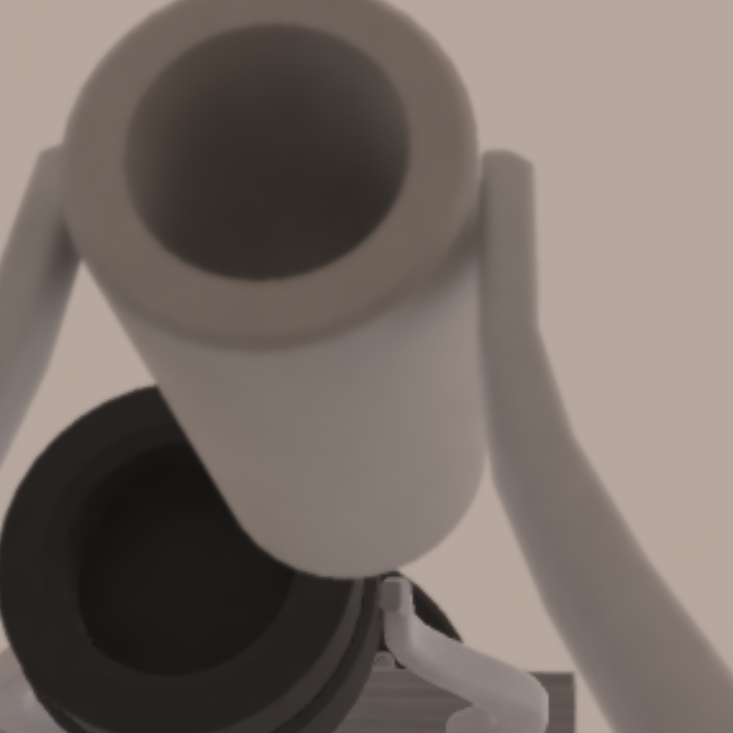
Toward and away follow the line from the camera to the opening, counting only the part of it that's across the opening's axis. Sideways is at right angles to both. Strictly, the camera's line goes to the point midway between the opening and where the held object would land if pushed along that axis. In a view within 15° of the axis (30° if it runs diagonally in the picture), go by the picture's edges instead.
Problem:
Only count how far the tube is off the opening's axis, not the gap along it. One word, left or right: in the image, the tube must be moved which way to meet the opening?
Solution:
left
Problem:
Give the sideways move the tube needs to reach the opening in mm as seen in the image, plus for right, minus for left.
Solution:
-21.1 mm
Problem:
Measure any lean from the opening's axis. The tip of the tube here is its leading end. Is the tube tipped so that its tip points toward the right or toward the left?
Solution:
Its tip points toward the right.
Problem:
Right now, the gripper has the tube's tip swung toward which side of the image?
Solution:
Right
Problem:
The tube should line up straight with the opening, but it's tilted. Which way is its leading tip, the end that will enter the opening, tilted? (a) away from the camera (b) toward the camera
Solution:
a
